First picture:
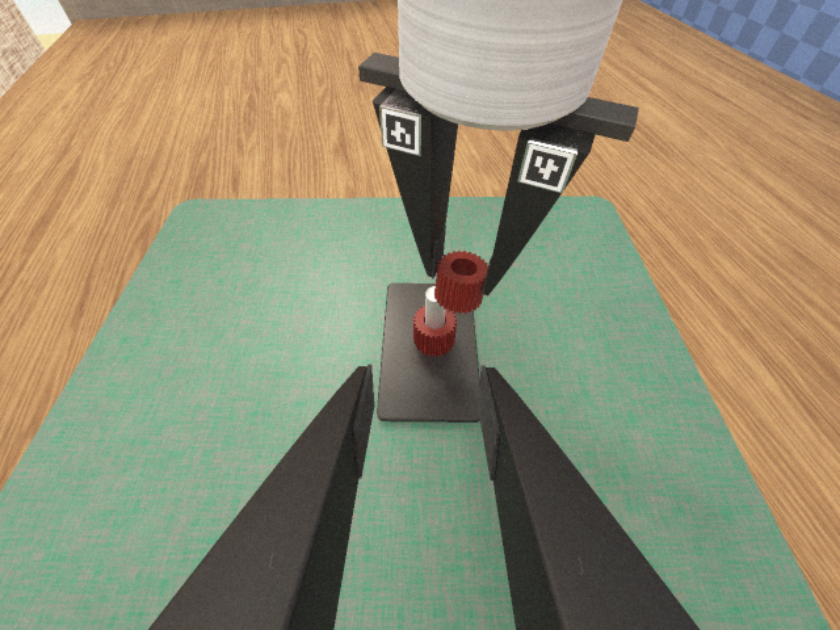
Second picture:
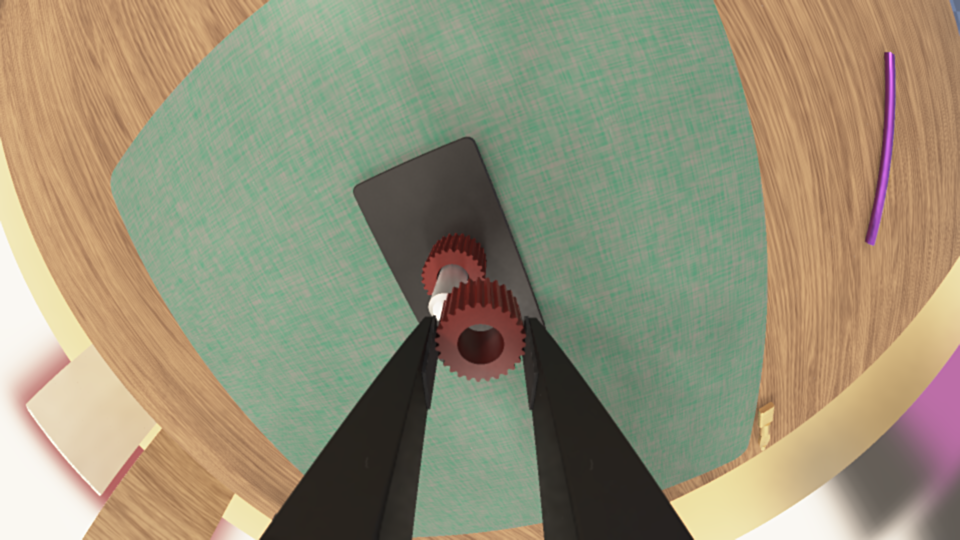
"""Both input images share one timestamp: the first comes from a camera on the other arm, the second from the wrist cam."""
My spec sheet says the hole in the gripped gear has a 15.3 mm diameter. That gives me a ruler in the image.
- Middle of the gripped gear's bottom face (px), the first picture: (458, 296)
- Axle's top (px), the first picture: (436, 291)
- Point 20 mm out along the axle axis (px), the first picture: (437, 269)
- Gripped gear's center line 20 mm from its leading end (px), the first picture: (463, 271)
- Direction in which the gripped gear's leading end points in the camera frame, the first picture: [-0.08, 0.67, 0.73]
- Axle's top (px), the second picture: (444, 310)
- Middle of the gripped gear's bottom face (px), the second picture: (480, 313)
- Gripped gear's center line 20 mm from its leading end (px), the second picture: (480, 339)
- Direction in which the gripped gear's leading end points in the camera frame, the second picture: [0.01, -0.32, 0.95]
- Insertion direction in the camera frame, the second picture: [0.06, -0.41, 0.91]
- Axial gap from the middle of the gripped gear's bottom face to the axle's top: 1.6 mm
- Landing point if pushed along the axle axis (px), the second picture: (480, 311)
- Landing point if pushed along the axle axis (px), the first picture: (457, 297)

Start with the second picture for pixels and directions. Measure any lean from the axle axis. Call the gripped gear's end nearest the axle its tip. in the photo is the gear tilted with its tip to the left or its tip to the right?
left

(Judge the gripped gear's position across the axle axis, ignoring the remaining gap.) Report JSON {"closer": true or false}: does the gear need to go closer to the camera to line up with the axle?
{"closer": false}

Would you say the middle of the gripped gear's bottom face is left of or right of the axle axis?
Right

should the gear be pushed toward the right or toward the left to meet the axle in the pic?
toward the left

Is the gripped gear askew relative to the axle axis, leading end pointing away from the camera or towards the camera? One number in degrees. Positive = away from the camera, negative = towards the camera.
+6

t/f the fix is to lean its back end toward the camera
false

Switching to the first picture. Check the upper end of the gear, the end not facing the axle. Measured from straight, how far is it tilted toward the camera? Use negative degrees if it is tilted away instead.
-4°

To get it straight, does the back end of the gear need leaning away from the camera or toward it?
Toward the camera
